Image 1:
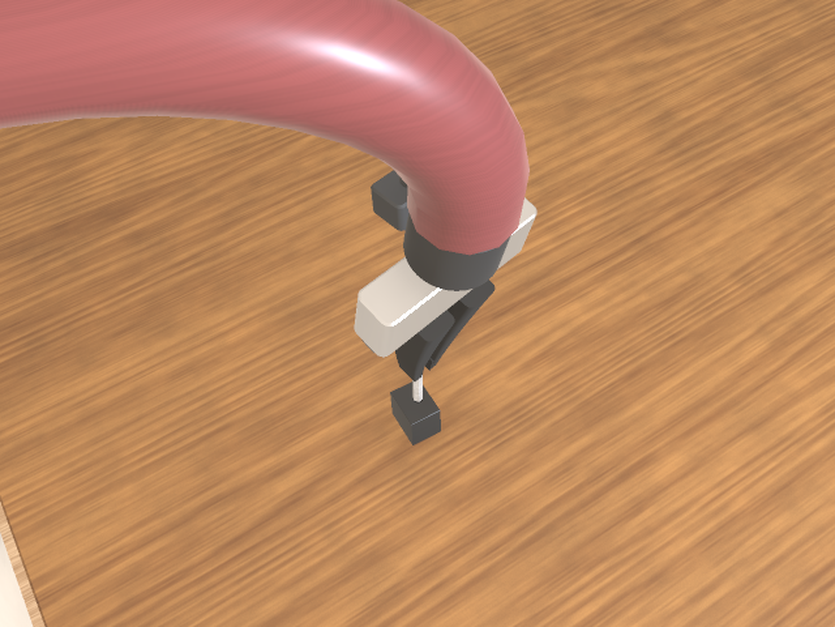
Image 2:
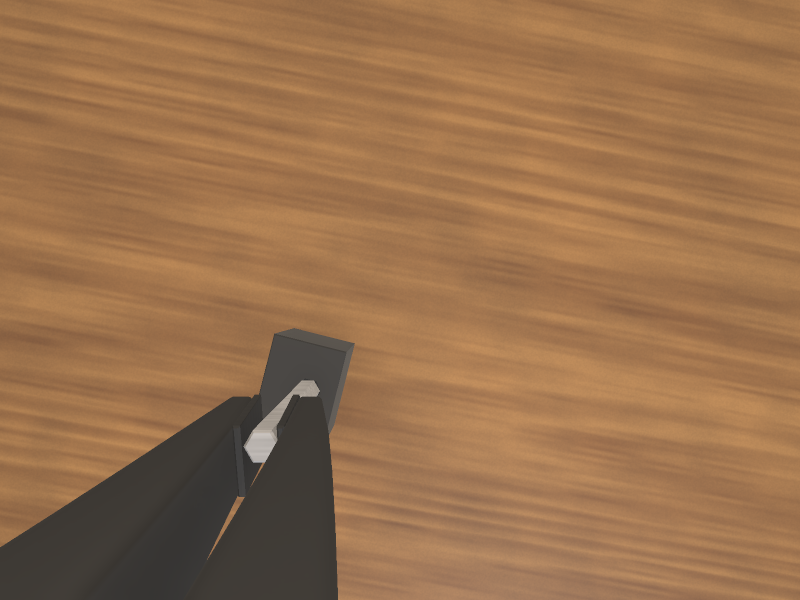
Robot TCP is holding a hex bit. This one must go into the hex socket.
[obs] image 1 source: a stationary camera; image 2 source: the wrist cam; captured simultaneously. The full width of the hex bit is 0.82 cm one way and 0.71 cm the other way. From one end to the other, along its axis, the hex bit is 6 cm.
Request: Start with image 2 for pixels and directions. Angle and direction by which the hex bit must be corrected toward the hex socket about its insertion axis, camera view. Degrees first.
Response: 14° clockwise
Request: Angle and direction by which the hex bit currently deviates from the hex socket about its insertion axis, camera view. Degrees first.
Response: 14° counterclockwise
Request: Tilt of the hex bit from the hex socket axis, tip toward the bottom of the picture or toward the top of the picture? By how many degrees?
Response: up, 1 degree
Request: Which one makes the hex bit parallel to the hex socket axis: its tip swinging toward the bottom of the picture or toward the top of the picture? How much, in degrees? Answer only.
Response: down, 1 degree
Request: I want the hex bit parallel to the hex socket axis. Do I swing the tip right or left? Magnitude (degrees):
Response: right, 1 degree
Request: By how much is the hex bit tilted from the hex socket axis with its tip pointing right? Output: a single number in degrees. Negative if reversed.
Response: -1
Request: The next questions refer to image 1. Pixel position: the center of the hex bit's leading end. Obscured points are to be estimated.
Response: [417, 397]
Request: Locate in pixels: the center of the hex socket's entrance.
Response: [417, 398]
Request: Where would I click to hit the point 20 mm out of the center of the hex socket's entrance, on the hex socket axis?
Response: [417, 384]
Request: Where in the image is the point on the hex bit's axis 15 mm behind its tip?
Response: [417, 387]
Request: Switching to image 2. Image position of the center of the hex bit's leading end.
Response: [308, 390]
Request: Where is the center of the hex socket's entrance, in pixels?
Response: [307, 390]
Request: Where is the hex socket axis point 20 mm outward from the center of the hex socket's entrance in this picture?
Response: [295, 403]
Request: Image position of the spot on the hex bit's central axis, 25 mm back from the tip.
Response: [293, 408]
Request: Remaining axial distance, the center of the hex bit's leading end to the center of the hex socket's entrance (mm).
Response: 0.2 mm
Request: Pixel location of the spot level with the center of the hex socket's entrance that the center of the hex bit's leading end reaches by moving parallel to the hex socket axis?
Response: [308, 390]
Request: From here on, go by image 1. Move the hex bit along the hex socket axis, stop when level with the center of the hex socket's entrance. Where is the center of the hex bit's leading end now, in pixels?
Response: [417, 398]
